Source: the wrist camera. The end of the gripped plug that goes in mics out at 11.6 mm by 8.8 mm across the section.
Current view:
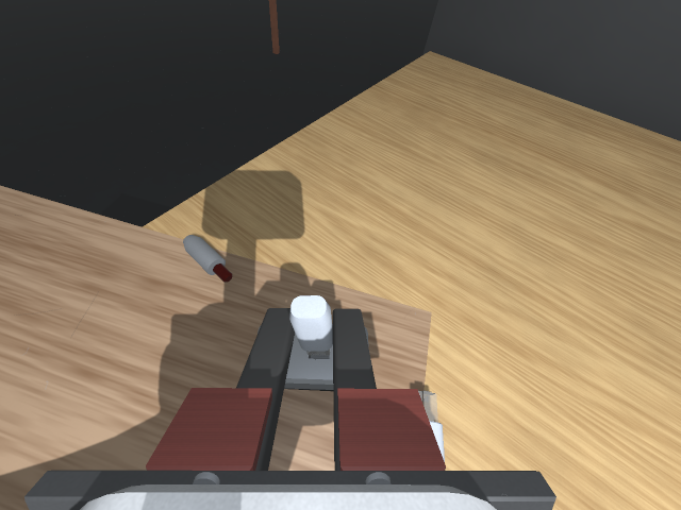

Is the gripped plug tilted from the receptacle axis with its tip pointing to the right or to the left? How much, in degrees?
Right, 2°
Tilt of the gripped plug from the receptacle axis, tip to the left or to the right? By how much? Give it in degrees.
Right, 2°
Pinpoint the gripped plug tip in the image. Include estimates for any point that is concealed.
(319, 349)
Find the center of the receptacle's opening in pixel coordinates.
(319, 352)
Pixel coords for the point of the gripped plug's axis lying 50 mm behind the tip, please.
(309, 310)
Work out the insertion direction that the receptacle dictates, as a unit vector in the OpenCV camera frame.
[0.00, 0.59, 0.81]
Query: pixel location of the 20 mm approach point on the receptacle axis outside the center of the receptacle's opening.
(317, 341)
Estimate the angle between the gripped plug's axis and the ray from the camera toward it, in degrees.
18°
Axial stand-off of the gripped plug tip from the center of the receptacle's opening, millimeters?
10.5 mm
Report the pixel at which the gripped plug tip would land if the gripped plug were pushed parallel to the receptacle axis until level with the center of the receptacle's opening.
(319, 355)
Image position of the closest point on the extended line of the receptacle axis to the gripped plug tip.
(318, 347)
